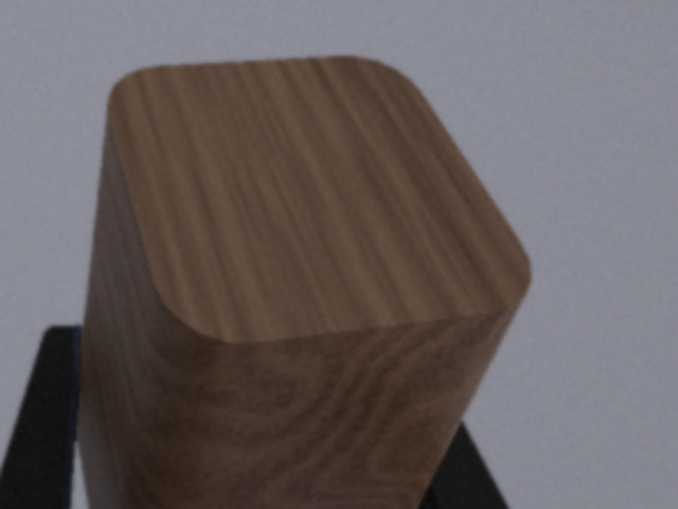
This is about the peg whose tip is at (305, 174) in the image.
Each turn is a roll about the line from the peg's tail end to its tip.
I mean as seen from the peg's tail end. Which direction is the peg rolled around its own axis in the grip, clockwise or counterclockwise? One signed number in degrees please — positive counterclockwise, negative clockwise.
-12
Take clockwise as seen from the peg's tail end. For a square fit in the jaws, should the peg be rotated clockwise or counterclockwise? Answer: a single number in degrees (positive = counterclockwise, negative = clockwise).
12
